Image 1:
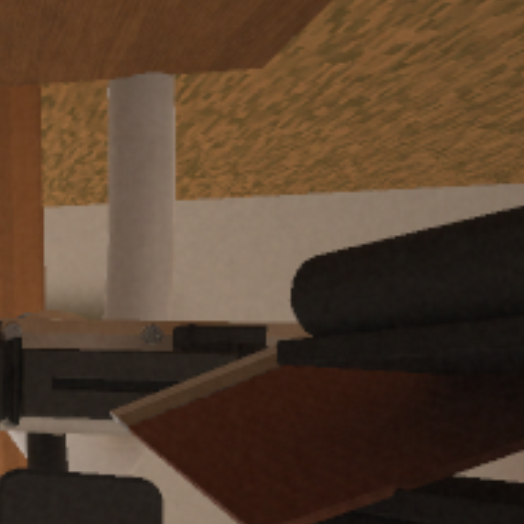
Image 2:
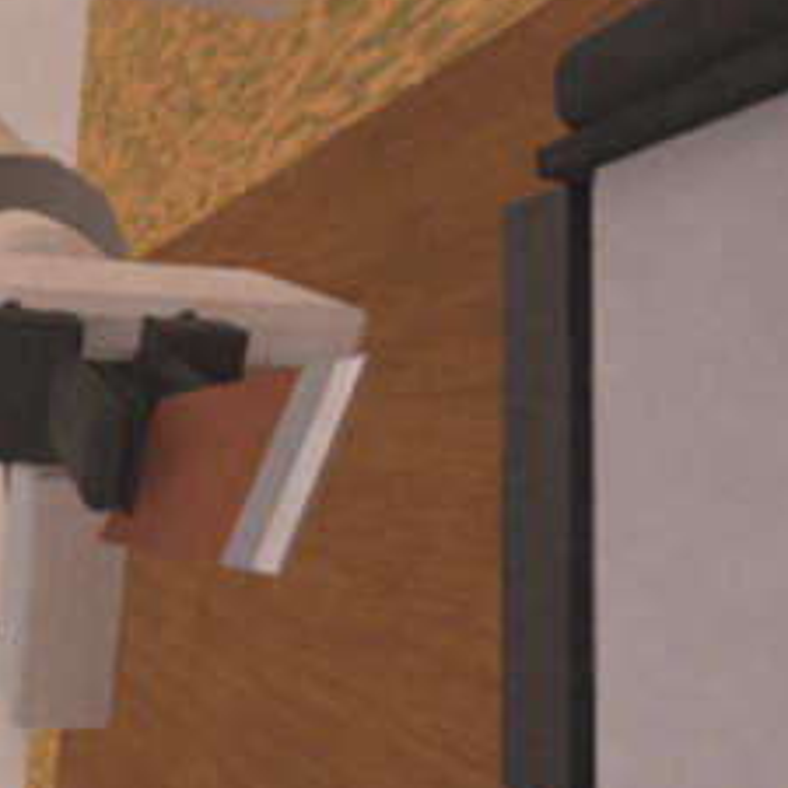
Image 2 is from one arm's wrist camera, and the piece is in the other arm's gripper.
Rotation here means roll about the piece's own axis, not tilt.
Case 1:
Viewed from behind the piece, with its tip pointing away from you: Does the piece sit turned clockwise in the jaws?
No

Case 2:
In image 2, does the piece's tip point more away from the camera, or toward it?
Toward

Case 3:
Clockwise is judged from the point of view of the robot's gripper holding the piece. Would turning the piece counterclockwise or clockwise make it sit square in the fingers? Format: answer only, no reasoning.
Clockwise

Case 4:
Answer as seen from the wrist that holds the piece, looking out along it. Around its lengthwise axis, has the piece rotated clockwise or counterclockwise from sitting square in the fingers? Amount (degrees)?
25 degrees counterclockwise
